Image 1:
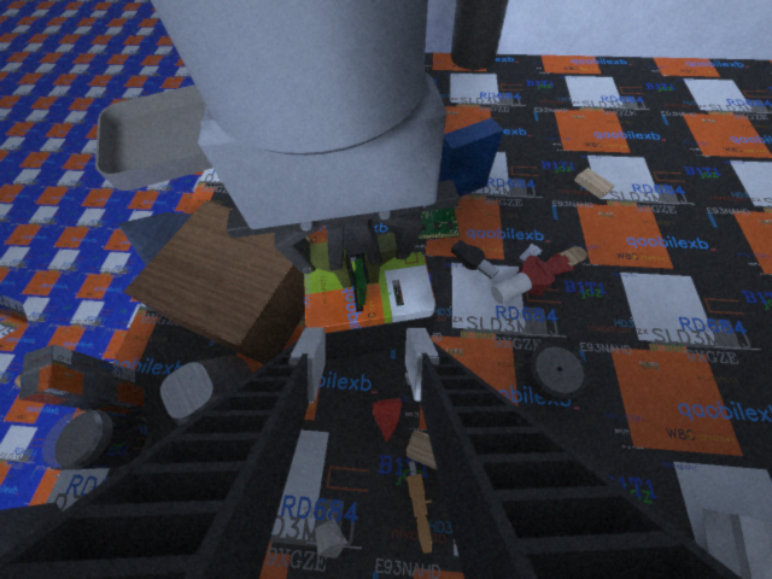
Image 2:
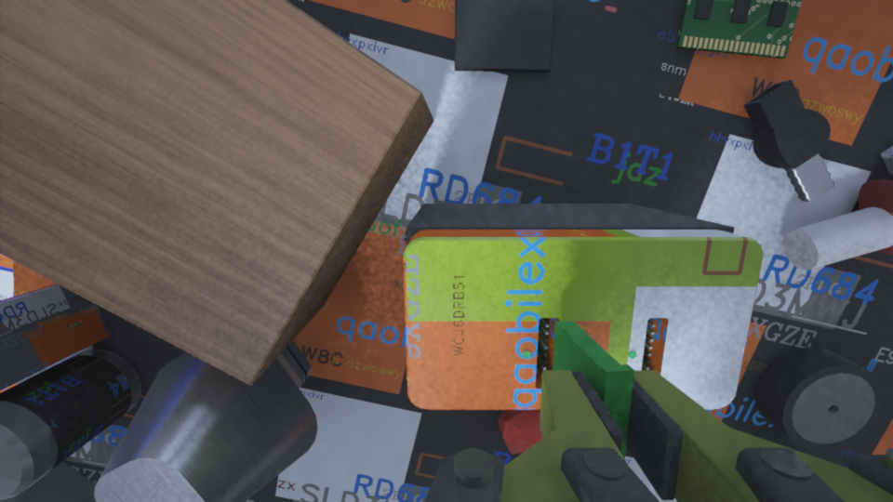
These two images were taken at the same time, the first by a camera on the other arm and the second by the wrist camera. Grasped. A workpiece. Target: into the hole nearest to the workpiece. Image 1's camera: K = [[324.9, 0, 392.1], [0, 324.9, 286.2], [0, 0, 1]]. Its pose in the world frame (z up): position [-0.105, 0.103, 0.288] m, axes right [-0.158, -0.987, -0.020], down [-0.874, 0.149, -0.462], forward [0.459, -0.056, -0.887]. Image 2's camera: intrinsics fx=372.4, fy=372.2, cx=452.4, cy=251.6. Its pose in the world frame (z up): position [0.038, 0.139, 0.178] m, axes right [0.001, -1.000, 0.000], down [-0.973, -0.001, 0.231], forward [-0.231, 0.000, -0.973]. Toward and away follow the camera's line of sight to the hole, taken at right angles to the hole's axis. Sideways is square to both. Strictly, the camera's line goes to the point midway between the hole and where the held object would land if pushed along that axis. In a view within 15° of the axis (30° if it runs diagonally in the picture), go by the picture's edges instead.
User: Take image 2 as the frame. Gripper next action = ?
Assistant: Tilt the workpiece's tail end 6 degrees left, pivoting on its leading end. Shift the workpiece 0.28 cm left. Then guide it straight in.
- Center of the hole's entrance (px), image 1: [358, 298]
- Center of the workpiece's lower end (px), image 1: [360, 292]
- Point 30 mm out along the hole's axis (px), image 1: [352, 276]
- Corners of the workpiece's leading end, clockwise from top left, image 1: [355, 280], [362, 280], [365, 305], [358, 306]
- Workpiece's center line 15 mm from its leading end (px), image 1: [360, 281]
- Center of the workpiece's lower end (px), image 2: [561, 357]
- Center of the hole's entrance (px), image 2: [547, 354]
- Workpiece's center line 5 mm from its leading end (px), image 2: [570, 368]
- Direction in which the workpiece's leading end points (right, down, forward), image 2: [-0.10, -0.21, 0.97]
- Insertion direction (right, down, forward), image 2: [0.00, -0.23, 0.97]
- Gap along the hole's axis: 0.46 cm
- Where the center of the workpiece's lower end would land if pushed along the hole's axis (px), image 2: [556, 348]
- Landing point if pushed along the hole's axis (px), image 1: [361, 295]
